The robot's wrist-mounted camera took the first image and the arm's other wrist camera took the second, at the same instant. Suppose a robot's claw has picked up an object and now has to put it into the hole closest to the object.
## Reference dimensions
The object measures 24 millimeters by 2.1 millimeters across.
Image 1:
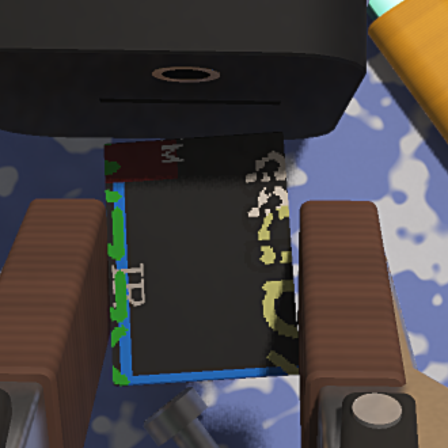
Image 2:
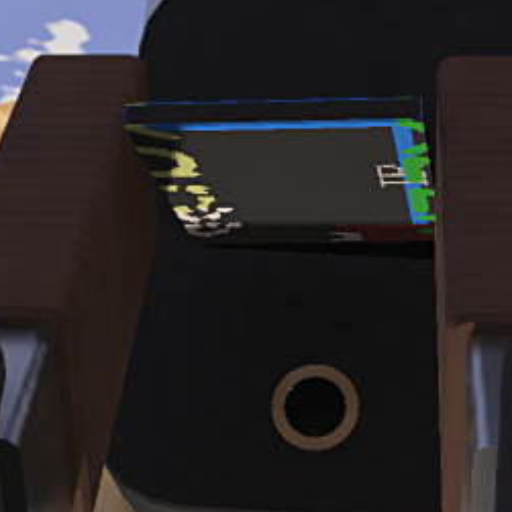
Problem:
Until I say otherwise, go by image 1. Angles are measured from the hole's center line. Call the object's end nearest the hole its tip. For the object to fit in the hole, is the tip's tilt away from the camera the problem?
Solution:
Yes
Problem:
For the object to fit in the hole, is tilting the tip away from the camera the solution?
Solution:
No
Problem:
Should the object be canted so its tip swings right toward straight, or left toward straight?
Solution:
Right
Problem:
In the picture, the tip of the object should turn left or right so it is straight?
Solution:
right
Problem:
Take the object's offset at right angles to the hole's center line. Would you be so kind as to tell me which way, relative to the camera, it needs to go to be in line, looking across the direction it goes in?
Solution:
Away from the camera
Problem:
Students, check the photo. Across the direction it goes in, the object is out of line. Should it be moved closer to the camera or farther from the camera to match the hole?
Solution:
Farther
